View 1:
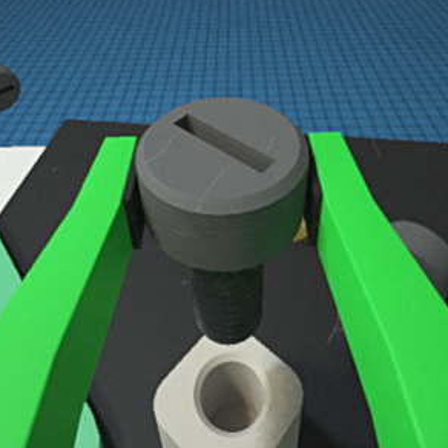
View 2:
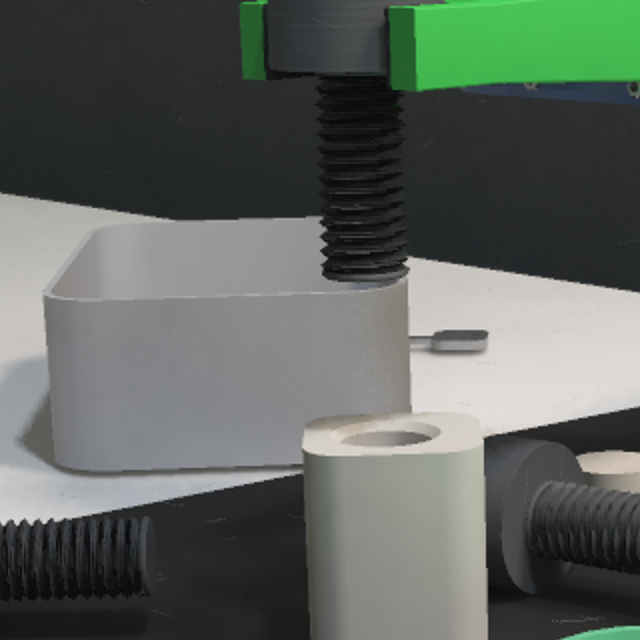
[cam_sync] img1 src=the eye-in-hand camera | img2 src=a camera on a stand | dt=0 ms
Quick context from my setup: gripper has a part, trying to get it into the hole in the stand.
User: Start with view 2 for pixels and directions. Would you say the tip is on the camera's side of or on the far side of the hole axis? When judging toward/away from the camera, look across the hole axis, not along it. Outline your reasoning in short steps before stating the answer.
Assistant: View 2: tip at (365, 275), hole at (385, 433)
View 1: tip at (228, 312), hole at (231, 391)
Let g be the gap along the axis, d the offset away from view 2's camera, and s the offset to the right in view 2
s ≈ -3.2 mm
In view 2 it looks 34.9 mm out along the axis: 0.97 g + 0.24 d = 34.9
In view 1 it looks 0.0 mm across the axis (right is positive): 0.73 d - 0.68 s = 0.0
Solving: g = 36.7 mm, d = -3.0 mm
Final answer: Camera's side

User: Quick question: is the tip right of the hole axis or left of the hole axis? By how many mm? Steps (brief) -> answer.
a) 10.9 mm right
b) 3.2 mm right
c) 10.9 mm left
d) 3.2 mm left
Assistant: Tip at (365, 275), hole at (385, 433)
Gap along the axis ≈ 36.7 mm
Pushed straight in, it lands at (371, 437)
Its miss has a component of 14.3 px left
Scale that way ≈ 4.44 px/mm
Offset = 14.3 / 4.44 = 3.2 mm
Final answer: d
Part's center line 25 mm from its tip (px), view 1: (226, 257)
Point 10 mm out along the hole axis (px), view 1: (231, 376)
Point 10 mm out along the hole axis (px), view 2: (384, 390)
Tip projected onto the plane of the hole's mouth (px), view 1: (231, 377)
